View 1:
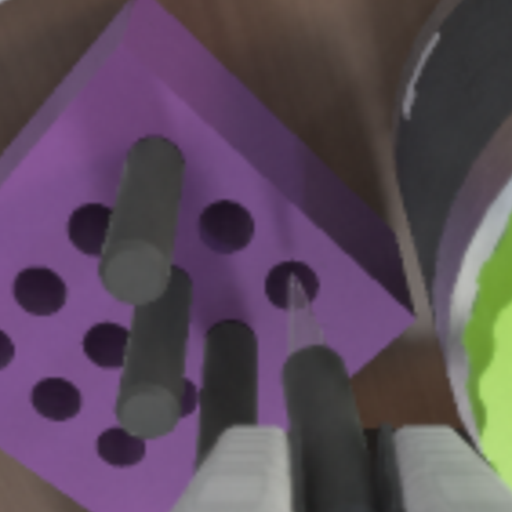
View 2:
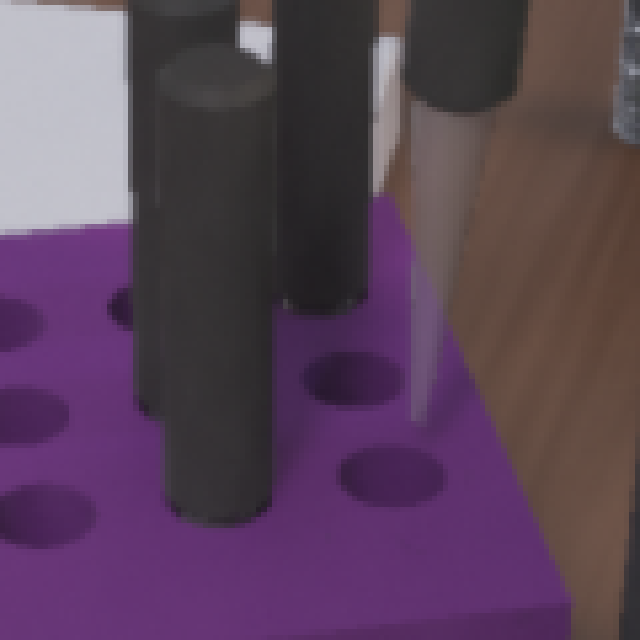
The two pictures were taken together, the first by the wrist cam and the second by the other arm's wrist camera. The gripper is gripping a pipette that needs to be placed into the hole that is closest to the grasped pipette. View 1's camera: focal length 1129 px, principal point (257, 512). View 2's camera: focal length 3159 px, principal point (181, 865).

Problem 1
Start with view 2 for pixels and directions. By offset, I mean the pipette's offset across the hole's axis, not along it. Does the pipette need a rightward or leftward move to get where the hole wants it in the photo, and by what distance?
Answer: Leftward, 2 mm

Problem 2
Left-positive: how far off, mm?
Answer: -2 mm

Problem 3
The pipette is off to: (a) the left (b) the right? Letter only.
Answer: b

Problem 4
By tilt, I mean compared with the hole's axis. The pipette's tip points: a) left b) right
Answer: a

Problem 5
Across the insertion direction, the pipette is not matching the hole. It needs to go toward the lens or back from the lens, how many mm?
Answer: Toward the lens, 3 mm.
